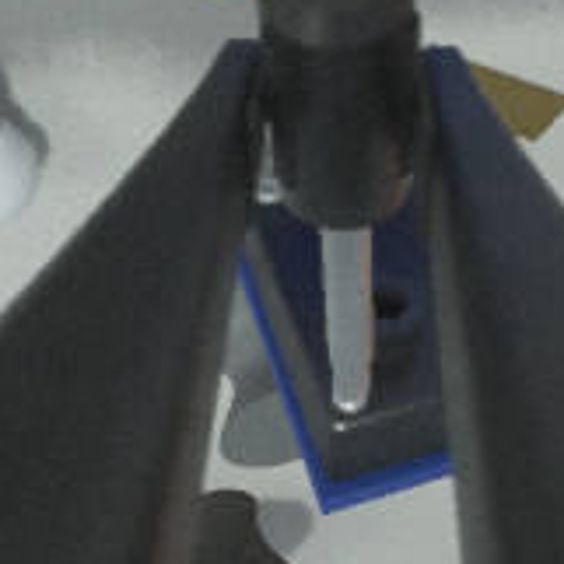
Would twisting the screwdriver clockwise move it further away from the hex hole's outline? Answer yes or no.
Yes

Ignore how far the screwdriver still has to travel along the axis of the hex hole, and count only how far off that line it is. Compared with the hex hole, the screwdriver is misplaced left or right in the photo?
Left

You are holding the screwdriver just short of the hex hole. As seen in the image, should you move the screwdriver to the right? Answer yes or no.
Yes

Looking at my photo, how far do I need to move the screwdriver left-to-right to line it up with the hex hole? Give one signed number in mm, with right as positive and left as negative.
+5 mm

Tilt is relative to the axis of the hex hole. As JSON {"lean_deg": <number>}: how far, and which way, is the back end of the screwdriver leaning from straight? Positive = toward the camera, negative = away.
{"lean_deg": 4}

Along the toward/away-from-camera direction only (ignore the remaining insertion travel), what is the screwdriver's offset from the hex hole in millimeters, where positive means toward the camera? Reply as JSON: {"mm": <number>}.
{"mm": 19}

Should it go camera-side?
No.

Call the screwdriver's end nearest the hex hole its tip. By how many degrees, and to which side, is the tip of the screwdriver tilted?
2° to the right

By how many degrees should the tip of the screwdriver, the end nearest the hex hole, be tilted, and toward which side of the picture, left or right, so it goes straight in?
2° to the left

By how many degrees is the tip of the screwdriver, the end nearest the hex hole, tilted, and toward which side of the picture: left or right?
2° to the right
